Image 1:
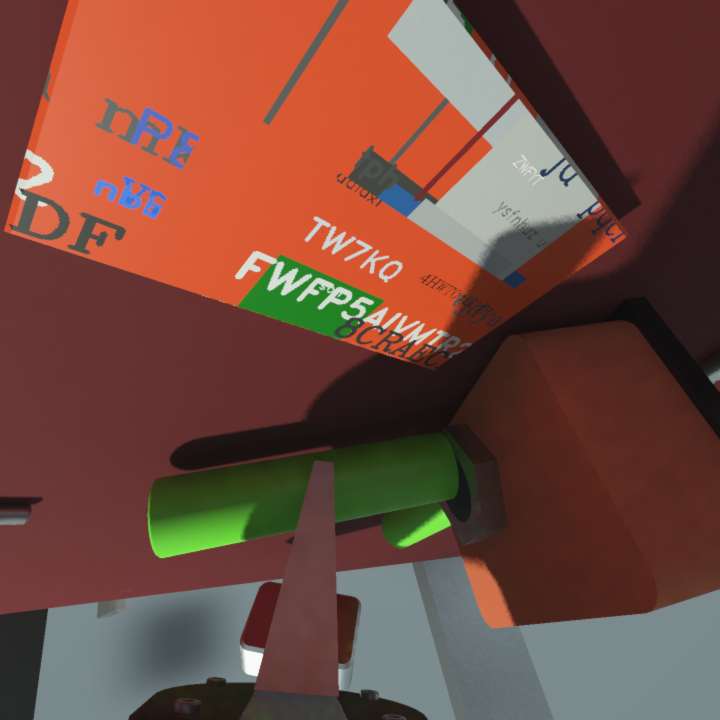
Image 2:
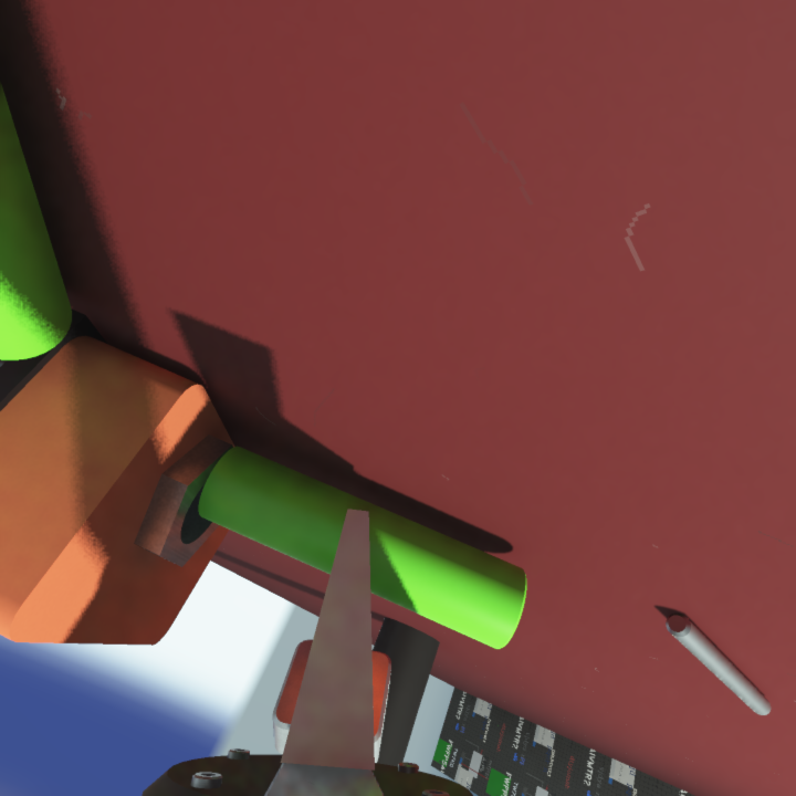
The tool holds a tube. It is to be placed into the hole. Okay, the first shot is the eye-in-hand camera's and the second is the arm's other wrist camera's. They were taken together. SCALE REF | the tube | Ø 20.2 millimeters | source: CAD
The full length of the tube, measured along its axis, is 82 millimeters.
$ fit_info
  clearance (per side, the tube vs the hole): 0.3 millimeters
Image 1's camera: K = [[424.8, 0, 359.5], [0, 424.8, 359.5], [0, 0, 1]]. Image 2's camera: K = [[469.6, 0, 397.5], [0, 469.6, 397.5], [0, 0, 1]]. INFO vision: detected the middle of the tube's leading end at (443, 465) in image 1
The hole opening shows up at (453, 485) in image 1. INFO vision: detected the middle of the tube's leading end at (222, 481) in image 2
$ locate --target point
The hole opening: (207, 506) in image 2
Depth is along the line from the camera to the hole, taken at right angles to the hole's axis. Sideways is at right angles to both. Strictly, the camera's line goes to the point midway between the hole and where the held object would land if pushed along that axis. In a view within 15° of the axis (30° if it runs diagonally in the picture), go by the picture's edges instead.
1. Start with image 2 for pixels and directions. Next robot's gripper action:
Shift the tube 7.2 mm toward the bottom of the picture. Then slide it straight in.
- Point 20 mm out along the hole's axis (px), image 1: (389, 499)
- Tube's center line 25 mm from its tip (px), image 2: (307, 518)
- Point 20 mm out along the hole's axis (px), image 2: (275, 538)
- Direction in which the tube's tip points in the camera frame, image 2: [-0.92, -0.38, 0.08]
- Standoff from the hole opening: 0.3 mm
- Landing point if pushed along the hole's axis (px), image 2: (220, 480)
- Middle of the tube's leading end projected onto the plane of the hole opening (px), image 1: (444, 464)
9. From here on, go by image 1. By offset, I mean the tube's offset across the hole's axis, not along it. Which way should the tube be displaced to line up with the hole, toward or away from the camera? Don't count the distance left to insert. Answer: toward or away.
toward
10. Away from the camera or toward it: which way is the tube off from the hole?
away
